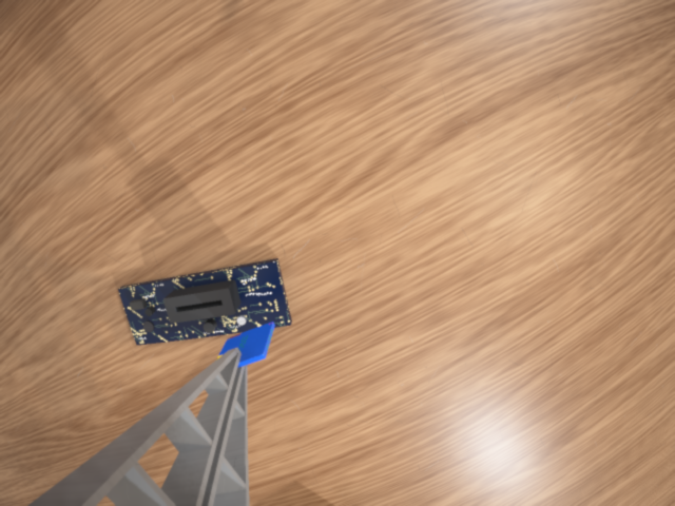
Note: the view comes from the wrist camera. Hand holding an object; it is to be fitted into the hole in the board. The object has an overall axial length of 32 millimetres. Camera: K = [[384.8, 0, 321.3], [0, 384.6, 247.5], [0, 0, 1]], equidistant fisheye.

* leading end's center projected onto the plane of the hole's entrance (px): (253, 326)
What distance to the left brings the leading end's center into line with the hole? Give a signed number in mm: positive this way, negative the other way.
26.6
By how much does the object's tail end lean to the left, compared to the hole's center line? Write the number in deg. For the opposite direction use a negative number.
0
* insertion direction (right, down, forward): [0.00, -0.22, 0.98]
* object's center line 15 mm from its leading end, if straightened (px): (244, 346)
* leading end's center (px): (251, 331)
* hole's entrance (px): (198, 306)
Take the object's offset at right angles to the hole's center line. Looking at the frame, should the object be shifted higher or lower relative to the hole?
Higher
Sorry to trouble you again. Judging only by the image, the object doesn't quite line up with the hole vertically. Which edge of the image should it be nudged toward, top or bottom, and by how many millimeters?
Top, 9.4 mm
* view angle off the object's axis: 27 degrees
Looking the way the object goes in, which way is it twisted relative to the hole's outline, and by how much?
Counterclockwise, 12°
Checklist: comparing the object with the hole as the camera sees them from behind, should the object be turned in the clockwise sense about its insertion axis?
Yes
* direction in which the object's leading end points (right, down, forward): [0.00, -0.22, 0.98]
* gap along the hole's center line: 6.0 mm
